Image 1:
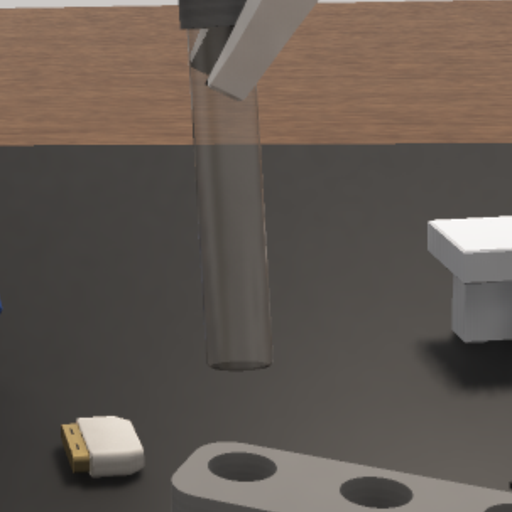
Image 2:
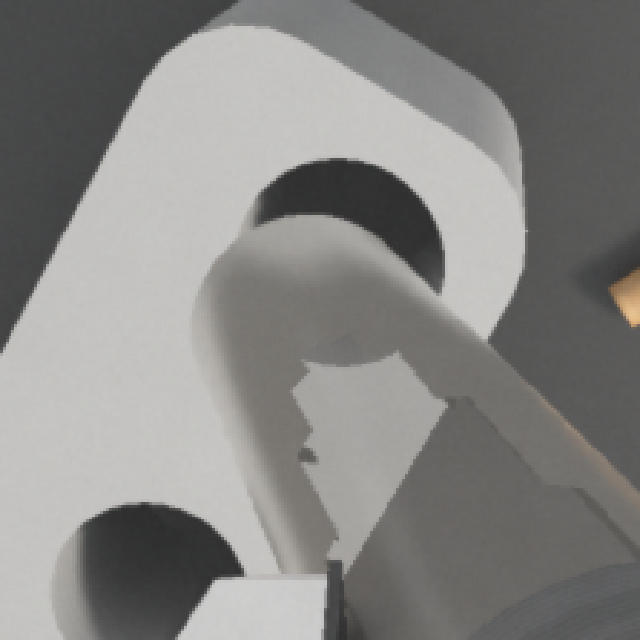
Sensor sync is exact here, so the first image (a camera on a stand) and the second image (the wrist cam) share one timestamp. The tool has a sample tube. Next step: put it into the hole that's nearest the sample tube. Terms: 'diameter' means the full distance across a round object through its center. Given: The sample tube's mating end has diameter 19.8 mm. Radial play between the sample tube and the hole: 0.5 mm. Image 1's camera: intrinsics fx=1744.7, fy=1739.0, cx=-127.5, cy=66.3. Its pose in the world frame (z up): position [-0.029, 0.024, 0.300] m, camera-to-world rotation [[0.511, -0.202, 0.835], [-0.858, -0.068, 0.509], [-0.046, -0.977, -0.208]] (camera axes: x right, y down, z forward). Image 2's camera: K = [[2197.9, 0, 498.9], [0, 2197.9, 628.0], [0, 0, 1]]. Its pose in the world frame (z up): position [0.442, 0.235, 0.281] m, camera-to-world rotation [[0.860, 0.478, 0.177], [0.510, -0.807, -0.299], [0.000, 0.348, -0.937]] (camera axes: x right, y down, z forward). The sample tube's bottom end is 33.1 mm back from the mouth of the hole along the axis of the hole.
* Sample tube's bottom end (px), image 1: [239, 366]
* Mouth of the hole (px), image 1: [242, 466]
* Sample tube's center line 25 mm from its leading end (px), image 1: [235, 283]
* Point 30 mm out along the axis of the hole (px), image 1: [242, 374]
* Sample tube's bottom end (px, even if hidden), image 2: [306, 330]
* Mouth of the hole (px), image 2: [340, 264]
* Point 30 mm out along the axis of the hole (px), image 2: [316, 331]
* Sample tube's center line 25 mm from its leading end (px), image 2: [353, 399]
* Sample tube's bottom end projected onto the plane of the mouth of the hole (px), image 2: [334, 256]
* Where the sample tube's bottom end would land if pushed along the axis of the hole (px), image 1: [240, 467]
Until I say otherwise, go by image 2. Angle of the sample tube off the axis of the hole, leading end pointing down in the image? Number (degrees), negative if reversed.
1
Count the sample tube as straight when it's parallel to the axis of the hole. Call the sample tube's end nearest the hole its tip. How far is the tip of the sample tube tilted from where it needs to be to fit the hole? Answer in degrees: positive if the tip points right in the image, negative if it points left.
-13°
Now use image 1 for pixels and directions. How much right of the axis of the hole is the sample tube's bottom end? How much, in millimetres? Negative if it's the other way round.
-0.6
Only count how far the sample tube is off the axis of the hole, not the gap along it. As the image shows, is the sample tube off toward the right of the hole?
No
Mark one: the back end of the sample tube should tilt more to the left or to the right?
right
